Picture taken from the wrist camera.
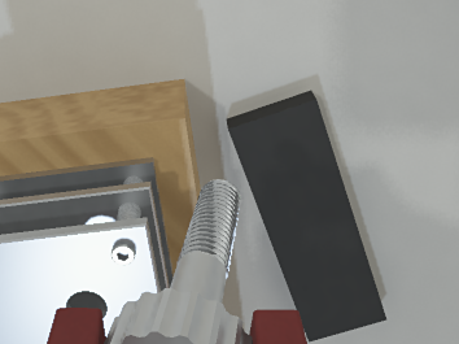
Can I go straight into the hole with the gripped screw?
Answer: Not yet. Swing the gripped screw's tail end 11.1 degrees right, pivoting on its tip. Shift the gripped screw 25 mm left and 31 mm to the far side. Then push it straight in.
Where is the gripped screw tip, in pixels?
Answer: (220, 196)
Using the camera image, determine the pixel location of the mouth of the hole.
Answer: (86, 308)
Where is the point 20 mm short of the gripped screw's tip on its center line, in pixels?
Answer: (203, 265)
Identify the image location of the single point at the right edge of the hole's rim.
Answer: (107, 309)
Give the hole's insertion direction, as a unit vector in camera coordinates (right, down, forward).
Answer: [0.00, -0.33, 0.94]
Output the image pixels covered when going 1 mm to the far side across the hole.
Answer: 3.9
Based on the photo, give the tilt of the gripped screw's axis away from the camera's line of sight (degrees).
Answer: 32.6
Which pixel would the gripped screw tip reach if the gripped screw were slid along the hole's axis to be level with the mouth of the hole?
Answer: (219, 188)
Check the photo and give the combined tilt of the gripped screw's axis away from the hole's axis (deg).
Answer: 11.3
